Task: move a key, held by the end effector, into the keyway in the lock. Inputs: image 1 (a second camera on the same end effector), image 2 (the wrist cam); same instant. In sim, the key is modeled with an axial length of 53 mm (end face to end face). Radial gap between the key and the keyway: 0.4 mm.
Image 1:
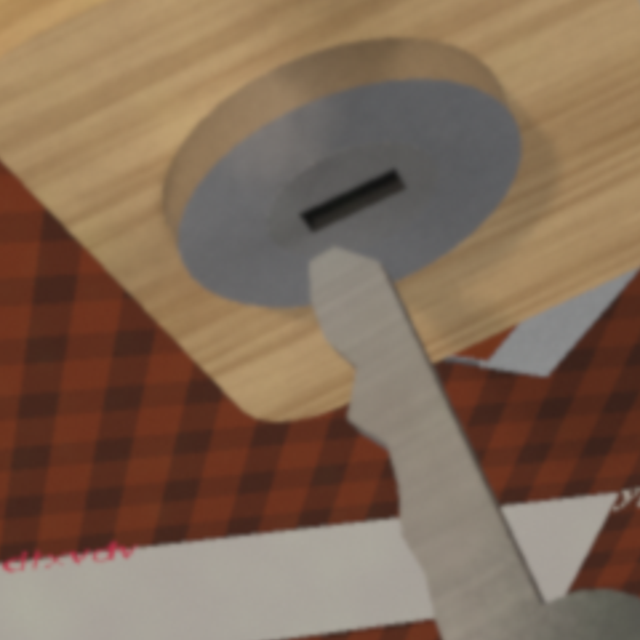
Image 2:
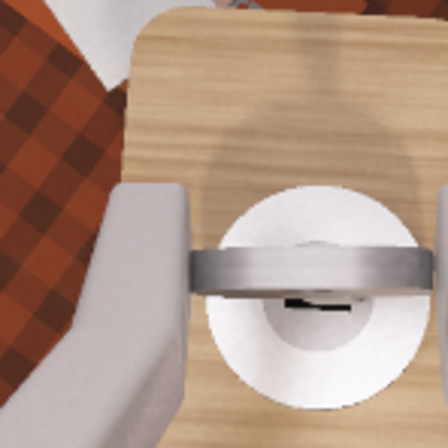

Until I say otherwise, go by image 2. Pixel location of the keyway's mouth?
[318, 296]
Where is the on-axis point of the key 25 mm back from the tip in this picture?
[329, 283]
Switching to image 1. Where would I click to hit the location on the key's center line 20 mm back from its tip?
[432, 488]
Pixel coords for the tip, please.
[328, 262]
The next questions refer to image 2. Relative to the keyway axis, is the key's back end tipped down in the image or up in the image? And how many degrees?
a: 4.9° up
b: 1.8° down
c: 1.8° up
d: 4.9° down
d
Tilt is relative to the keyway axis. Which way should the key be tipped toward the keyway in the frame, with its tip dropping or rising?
dropping
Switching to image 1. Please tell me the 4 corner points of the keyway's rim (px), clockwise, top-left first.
[298, 213], [394, 167], [407, 188], [312, 233]
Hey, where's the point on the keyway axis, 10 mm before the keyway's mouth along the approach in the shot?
[400, 316]
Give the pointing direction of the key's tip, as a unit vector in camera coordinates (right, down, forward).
[-0.39, -0.82, 0.43]
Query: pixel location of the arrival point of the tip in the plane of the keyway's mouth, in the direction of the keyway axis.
[311, 220]
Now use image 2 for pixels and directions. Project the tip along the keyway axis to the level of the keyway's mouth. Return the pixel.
[346, 298]
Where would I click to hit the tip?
[346, 294]
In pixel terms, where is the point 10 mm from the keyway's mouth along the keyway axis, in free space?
[316, 284]
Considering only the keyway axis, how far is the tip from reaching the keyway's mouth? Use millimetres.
4 mm
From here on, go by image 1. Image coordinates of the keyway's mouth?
[353, 200]
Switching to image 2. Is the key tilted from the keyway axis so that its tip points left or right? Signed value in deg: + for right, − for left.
3.4
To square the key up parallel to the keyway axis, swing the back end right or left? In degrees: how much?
3.4° right
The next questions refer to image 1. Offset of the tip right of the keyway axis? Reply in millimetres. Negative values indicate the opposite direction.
-3
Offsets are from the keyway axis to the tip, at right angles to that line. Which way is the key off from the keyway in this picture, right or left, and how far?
Left, 3 mm
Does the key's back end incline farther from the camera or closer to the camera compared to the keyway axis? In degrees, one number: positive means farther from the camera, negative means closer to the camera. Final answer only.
-5.4
